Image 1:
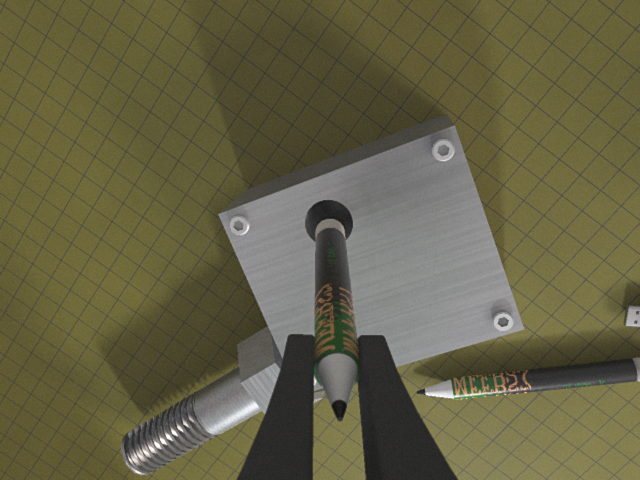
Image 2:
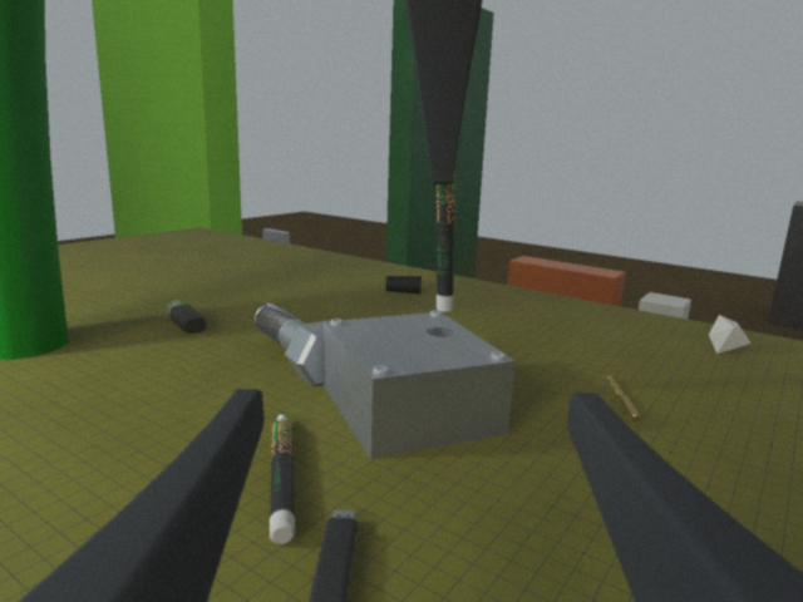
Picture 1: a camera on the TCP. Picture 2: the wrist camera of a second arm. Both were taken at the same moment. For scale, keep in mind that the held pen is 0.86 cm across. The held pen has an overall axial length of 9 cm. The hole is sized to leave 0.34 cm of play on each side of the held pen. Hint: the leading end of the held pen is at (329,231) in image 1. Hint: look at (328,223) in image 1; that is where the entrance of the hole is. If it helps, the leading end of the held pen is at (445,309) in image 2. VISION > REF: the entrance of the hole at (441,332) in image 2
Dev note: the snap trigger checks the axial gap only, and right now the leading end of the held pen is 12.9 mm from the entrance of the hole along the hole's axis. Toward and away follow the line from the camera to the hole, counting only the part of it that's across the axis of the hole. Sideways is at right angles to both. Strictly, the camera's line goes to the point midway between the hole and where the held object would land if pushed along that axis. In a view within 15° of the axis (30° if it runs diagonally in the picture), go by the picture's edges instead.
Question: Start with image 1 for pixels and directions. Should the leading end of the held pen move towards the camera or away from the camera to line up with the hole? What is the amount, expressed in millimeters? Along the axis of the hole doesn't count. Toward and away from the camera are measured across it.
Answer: 2 mm away

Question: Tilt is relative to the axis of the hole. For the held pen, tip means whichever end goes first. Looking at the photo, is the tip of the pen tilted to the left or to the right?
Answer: To the left.

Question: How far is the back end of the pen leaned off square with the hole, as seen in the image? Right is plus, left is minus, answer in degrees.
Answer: 8°

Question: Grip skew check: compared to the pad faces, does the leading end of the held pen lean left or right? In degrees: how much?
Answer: 0°

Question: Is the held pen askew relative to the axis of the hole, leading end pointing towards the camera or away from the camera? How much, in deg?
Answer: 0°
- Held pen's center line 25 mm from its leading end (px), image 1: (331,263)
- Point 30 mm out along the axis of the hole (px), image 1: (316,252)
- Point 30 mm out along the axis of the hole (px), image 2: (444,276)
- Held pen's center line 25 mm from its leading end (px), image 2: (445,263)
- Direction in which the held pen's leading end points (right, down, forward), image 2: [0.02, 0.92, 0.40]
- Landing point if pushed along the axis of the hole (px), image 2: (443,333)
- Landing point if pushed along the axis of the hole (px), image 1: (334,220)
